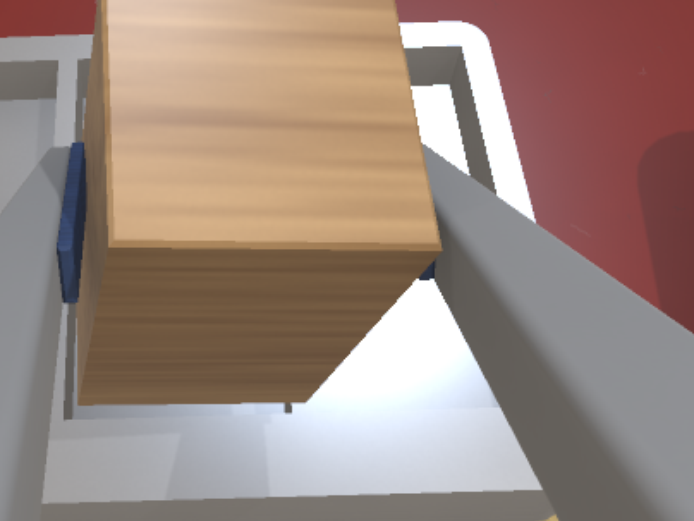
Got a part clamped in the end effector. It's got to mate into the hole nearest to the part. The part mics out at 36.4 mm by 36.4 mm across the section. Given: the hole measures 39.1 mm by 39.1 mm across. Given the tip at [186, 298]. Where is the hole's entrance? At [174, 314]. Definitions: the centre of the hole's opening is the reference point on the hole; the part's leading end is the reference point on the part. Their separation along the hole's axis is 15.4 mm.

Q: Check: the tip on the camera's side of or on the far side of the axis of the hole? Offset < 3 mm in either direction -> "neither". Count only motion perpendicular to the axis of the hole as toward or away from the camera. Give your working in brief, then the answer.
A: Tip at [186, 298], hole at [174, 314]
Gap along the axis ≈ 15.4 mm
Pushed straight in, it lands at [187, 339]
Its miss has a component of 25.4 px towards the camera
Scale that way ≈ 4.97 px/mm
Offset = 25.4 / 4.97 = 5.1 mm
=> camera's side

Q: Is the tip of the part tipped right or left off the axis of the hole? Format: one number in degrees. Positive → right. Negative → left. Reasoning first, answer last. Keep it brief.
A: Tip at [186, 298]
50 mm back along its center line: [248, 141]
If it were straight, that would be at [180, 102]
The difference has a component of 66.2 px right
At about 8.17 px/mm, that's 66.2 / 8.17 = 8.1 mm
Its rear end leans asin(8.1 / 50) = 9° that way, so its tip points left
=> -9

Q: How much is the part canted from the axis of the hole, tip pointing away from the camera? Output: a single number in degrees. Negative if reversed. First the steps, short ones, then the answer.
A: Tip at [186, 298]
50 mm back along its center line: [248, 141]
If it were straight, that would be at [180, 102]
The difference has a component of 36.7 px towards the camera
At about 6.41 px/mm, that's 36.7 / 6.41 = 5.7 mm
Its rear end leans asin(5.7 / 50) = 7° that way, so its tip points away from the camera
=> 7

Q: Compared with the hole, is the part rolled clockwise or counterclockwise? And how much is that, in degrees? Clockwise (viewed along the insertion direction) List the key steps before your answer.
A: Across its tip, its midline runs from [79, 297] to [289, 298]
Matched to the hole, that would run from [79, 293] to [289, 302]
So it's rolled about 2° counterclockwise
=> counterclockwise, 2°
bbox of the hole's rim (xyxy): [63, 221, 292, 420]
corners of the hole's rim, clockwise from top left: [70, 227], [274, 221], [292, 413], [63, 420]
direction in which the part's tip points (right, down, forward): [-0.13, 0.44, 0.89]
